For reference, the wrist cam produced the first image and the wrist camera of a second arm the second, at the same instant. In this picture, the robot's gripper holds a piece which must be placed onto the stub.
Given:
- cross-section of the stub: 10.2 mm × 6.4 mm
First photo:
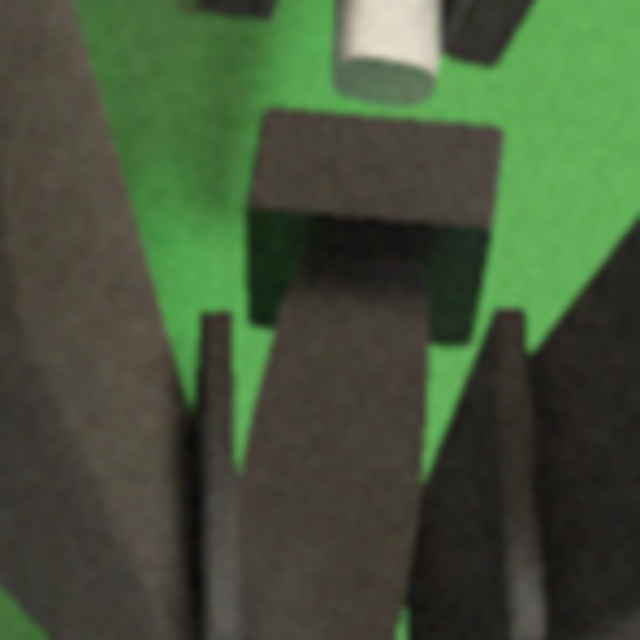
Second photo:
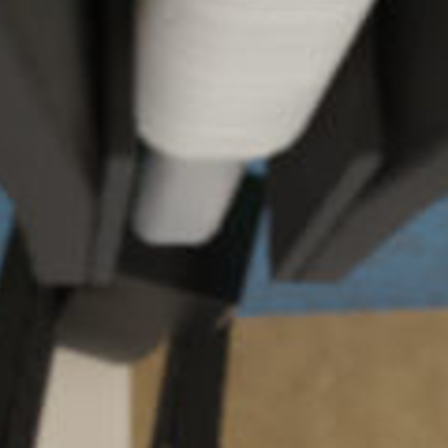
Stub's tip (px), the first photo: [383, 82]
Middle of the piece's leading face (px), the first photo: [377, 181]
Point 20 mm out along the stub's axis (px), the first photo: [377, 270]
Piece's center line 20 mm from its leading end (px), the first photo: [350, 363]
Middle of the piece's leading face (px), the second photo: [172, 216]
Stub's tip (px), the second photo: [174, 216]
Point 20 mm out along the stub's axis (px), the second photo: [160, 258]
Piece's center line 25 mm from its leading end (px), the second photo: [135, 271]
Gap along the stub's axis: 9 mm
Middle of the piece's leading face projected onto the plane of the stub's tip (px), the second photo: [179, 195]
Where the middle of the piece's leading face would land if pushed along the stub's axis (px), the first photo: [380, 100]
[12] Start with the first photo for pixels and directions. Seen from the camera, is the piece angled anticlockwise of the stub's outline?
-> Yes
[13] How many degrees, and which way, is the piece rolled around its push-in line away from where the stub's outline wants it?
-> 16° counterclockwise.
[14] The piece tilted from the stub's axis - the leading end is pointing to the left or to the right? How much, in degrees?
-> 6° right
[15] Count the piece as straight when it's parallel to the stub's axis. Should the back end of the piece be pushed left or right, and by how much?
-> Right, 6°
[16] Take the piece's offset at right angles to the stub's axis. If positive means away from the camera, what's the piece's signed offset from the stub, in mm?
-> +3 mm
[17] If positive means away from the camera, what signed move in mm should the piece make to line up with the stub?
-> -3 mm
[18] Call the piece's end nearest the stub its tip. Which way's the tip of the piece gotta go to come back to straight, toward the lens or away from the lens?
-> Toward
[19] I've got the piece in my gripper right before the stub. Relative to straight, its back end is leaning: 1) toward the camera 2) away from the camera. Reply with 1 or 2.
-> 1
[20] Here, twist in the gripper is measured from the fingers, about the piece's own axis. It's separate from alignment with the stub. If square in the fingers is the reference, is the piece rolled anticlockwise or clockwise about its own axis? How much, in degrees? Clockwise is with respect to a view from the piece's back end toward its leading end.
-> 4° anticlockwise
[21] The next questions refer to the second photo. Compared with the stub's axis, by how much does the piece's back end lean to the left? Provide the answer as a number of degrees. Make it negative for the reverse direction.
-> 5
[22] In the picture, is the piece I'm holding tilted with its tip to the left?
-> No
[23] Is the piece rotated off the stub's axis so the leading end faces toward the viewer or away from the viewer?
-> Away
